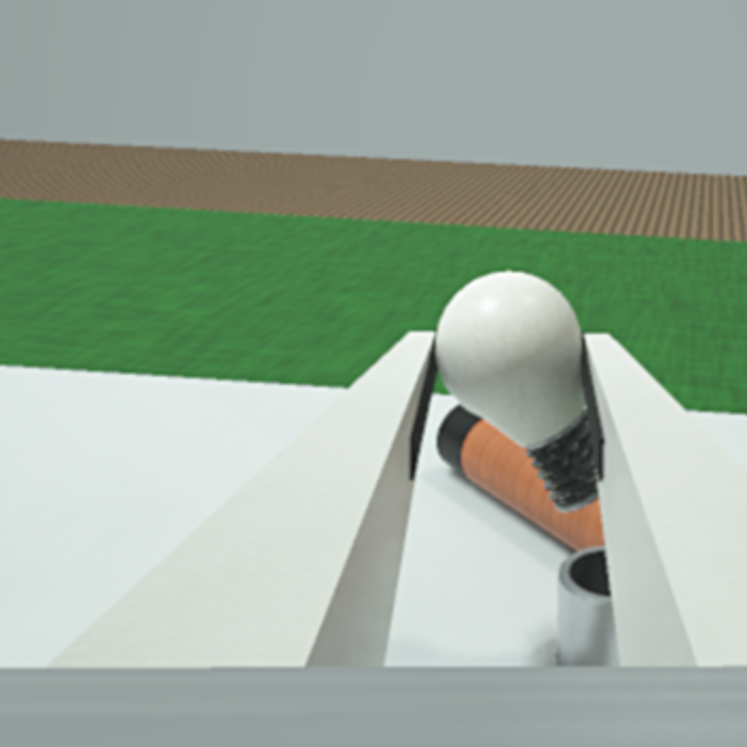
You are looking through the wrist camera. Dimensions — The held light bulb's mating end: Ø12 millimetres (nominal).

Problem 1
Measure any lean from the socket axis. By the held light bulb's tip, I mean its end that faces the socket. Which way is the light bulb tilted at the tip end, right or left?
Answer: Right
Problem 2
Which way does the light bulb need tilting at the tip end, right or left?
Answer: Left
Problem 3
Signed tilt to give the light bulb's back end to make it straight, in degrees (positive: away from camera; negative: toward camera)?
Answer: -3.1°
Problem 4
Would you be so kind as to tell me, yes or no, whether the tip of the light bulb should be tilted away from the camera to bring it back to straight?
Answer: Yes
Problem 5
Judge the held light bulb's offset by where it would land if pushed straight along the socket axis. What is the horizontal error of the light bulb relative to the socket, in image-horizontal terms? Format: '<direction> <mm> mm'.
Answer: left 4 mm
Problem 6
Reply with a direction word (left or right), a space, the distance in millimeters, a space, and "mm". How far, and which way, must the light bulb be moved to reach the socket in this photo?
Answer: right 4 mm
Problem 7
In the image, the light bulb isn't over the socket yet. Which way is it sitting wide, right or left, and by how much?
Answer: Left, 4 mm
